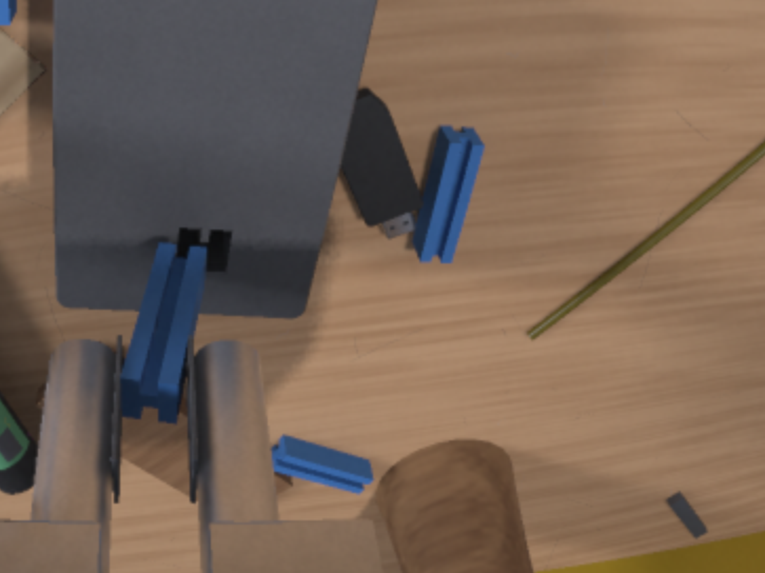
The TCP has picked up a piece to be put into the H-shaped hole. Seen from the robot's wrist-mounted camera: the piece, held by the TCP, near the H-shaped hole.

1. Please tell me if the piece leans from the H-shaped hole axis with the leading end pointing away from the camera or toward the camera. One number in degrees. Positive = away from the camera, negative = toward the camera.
2

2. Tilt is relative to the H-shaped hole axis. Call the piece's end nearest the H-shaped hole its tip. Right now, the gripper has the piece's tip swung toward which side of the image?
Right

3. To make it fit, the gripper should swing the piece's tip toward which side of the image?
Left

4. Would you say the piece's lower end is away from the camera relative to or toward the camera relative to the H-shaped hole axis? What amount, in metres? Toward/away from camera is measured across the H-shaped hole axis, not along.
0.000 m

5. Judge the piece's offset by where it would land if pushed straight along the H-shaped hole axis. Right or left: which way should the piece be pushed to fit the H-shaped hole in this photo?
It should be pushed to the right.

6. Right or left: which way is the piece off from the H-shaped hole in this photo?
It's off to the left.

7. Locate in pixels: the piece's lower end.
(182, 264)

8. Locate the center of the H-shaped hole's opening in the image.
(203, 250)

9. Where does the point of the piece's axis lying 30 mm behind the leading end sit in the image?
(153, 381)

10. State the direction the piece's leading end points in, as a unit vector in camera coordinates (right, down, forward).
[0.12, -0.69, 0.71]

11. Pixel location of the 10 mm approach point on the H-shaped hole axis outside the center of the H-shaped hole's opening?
(205, 284)

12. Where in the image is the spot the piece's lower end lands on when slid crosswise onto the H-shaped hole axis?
(204, 264)

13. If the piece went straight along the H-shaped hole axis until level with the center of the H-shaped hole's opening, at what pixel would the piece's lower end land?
(181, 249)
